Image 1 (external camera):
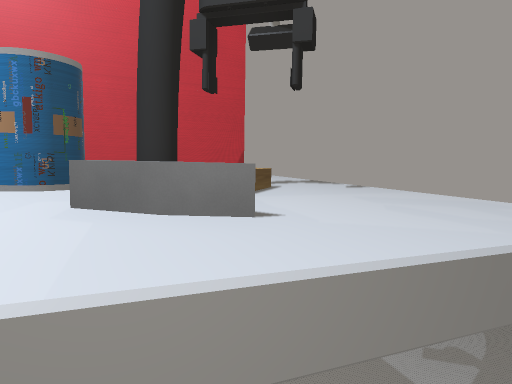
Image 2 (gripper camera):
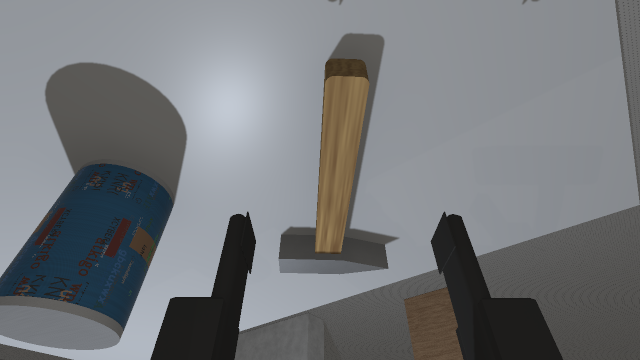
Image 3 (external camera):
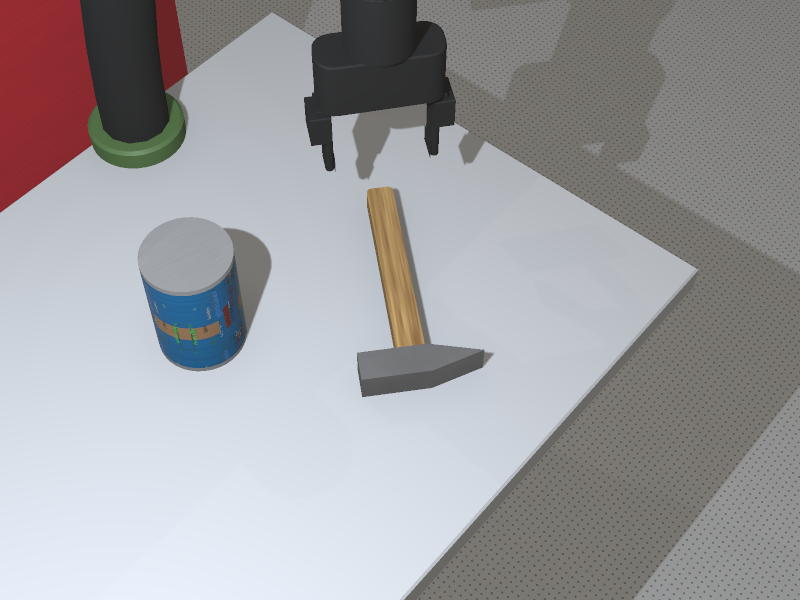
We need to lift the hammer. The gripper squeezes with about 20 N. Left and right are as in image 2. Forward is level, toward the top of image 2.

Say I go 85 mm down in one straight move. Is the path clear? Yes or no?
Yes
